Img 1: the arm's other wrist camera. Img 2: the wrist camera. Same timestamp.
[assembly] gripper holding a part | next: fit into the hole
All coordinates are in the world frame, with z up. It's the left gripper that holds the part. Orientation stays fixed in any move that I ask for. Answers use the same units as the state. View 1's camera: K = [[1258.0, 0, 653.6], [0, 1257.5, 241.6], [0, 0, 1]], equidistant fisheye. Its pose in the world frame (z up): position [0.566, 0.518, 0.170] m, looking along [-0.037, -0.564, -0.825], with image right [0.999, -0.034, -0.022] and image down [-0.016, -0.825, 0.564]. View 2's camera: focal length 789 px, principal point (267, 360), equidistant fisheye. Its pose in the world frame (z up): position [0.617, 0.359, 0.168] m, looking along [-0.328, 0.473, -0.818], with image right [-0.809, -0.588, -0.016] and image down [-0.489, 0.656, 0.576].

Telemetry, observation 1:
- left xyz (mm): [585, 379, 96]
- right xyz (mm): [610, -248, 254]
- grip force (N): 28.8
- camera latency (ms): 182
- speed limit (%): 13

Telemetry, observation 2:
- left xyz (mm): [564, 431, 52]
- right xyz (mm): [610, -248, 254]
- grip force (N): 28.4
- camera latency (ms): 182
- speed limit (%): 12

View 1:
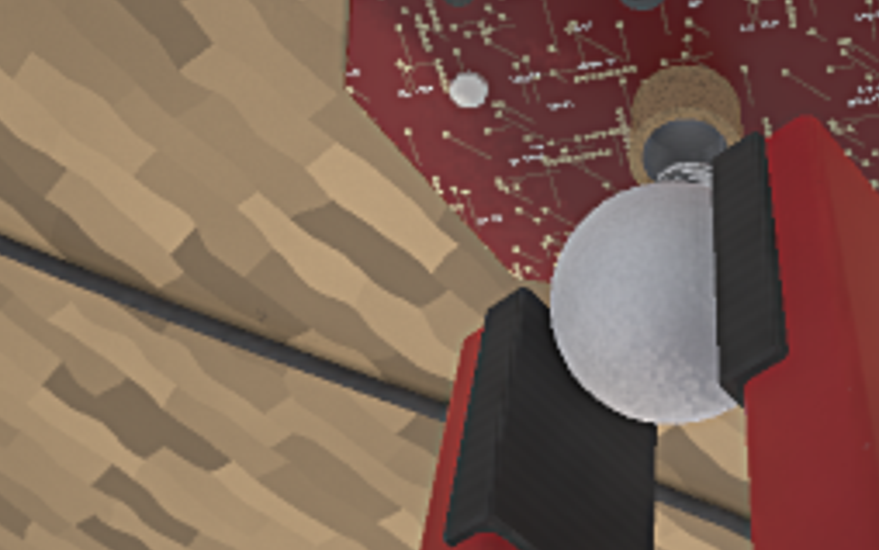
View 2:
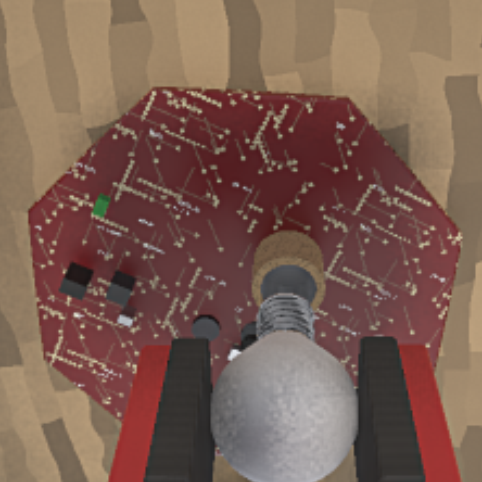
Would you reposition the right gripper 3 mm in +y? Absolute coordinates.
[610, -245, 254]
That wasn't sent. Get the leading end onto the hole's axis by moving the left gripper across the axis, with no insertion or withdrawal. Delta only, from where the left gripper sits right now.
[-1, 0, 0]
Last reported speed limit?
12%
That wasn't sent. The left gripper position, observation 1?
[585, 379, 96]
